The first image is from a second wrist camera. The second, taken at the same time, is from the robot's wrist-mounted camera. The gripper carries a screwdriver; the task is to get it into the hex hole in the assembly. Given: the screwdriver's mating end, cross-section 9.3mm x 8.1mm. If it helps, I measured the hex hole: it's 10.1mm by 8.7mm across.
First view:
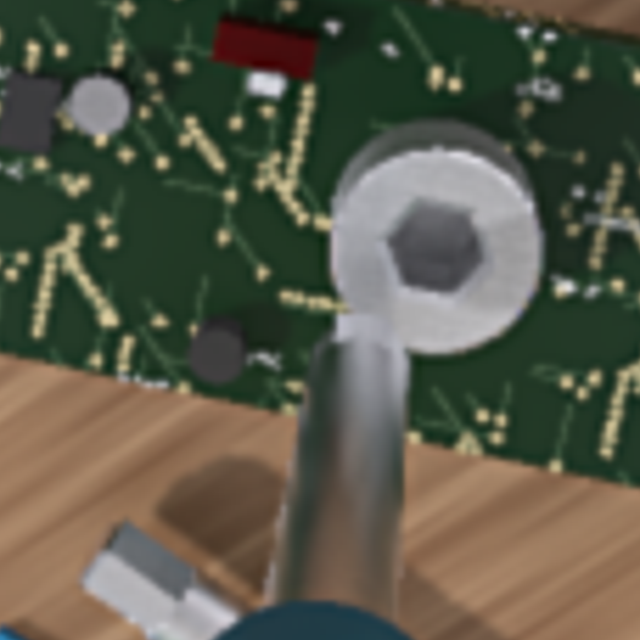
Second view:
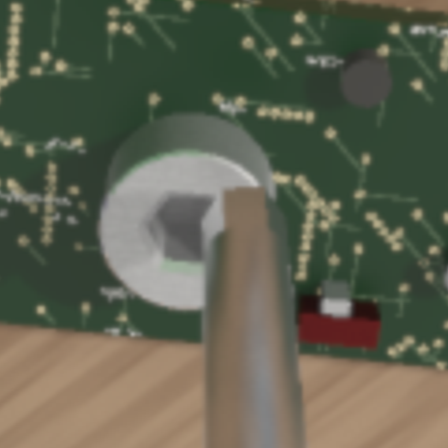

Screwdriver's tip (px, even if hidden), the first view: (360, 354)
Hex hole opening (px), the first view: (436, 253)
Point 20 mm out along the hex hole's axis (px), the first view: (439, 322)
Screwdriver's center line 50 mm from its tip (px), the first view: (336, 561)
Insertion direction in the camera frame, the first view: [0.06, -0.19, 0.98]
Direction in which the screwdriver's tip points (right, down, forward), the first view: [0.08, -0.13, 0.99]
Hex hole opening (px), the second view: (187, 233)
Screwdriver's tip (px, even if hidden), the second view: (244, 216)
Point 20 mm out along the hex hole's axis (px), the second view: (182, 314)
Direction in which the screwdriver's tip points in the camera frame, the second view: [-0.04, -0.48, 0.88]
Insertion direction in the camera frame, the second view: [-0.02, -0.43, 0.90]
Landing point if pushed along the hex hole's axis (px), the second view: (243, 178)
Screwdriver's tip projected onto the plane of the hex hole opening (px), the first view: (362, 316)
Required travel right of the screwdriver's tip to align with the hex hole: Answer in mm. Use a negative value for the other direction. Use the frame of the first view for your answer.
7.3
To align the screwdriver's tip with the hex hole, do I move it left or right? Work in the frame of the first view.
Right
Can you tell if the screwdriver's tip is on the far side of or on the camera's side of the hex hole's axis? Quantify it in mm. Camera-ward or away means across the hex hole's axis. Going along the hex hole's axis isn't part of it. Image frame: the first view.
Far side, 6.7 mm
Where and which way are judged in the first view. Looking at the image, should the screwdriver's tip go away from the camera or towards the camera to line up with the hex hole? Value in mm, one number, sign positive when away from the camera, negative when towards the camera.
-6.7
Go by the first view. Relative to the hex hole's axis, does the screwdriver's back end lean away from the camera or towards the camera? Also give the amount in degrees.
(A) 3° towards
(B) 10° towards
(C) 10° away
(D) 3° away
A
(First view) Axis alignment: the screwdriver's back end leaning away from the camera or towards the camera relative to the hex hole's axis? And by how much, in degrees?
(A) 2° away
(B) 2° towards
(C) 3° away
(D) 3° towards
D
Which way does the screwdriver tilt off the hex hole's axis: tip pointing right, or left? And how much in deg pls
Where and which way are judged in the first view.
Right, 1°
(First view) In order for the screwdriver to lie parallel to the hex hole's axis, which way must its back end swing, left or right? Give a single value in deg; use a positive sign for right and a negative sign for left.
1
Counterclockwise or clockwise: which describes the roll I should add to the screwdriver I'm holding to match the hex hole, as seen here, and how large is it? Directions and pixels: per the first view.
Clockwise, 8°.
